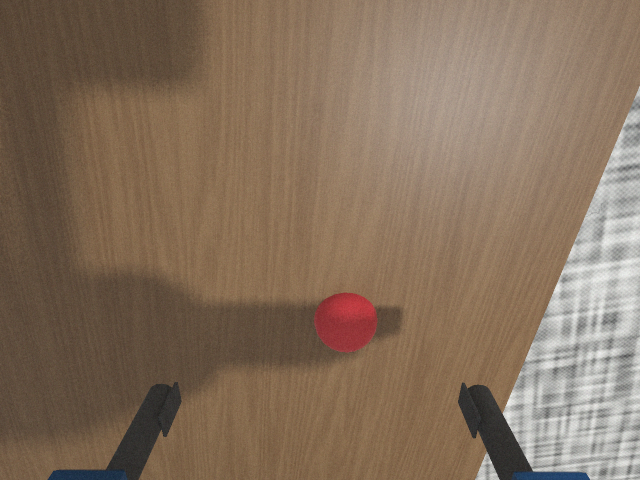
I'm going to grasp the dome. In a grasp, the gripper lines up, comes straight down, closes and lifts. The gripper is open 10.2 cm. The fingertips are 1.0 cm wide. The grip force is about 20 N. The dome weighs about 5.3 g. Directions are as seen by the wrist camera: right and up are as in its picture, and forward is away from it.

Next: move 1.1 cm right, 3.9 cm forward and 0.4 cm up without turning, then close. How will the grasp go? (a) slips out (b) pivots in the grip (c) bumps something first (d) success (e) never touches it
e

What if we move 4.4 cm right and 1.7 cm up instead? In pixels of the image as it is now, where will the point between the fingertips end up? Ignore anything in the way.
(440, 343)

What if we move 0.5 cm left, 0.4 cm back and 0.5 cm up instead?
(305, 382)

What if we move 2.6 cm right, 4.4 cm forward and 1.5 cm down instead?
(372, 385)

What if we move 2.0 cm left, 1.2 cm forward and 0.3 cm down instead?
(270, 387)

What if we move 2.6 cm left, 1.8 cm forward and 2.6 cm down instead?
(255, 436)

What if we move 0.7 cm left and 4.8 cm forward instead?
(306, 352)

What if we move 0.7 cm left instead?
(300, 391)
